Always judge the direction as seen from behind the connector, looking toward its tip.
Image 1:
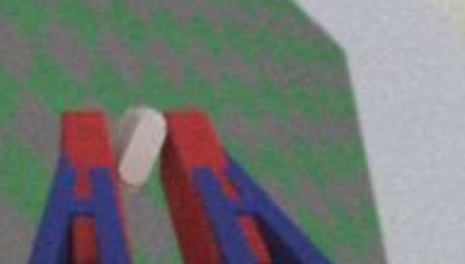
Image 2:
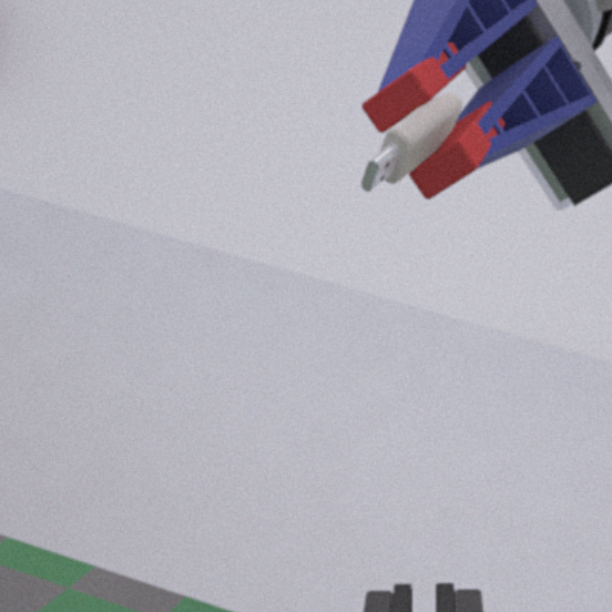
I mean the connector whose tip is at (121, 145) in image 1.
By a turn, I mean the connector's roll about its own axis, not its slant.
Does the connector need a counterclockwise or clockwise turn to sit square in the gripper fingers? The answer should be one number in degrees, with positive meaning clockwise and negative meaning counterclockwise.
-26
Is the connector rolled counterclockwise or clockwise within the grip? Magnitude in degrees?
clockwise, 26°
